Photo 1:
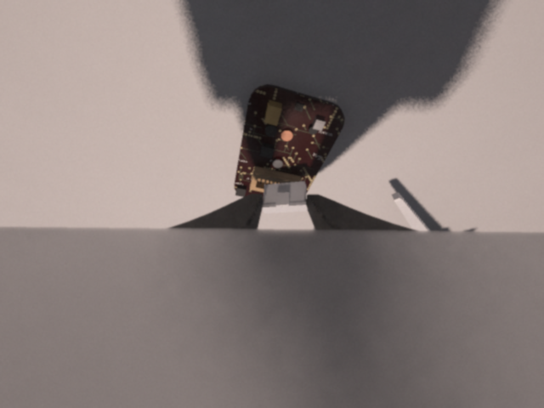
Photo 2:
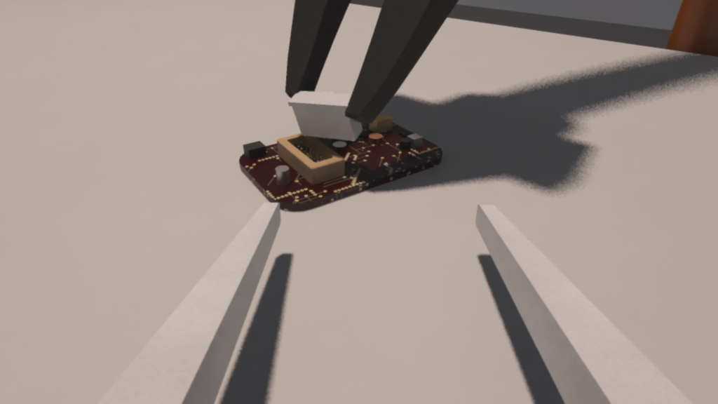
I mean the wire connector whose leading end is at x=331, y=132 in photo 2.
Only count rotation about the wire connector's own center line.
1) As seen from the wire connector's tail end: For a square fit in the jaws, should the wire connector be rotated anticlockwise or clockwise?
clockwise
